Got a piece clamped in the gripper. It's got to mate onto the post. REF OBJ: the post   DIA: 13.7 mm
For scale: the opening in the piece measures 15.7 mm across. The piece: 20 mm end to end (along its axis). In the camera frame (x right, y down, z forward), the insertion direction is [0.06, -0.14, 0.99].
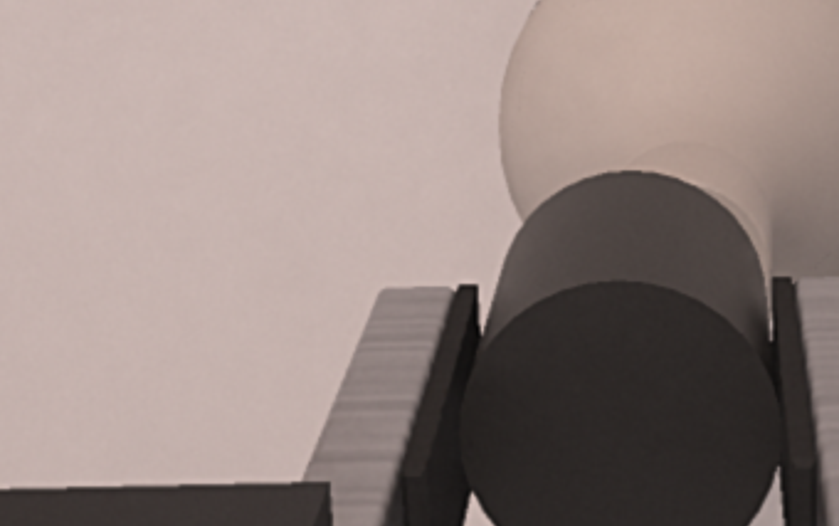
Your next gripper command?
Tilt the piece's back end 2.6° left, pivoting on its leading end. Move the piece 3.1 mm right and 2.5 mm to the far side. Then guide it straight on.
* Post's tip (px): (681, 266)
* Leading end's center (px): (632, 298)
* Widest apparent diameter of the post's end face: 178 px
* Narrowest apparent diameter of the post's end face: 169 px
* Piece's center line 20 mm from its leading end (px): (620, 431)
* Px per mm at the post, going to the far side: 12.5
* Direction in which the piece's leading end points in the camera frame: [0.01, -0.14, 0.99]
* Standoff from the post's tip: 14.0 mm
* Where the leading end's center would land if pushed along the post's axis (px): (647, 228)
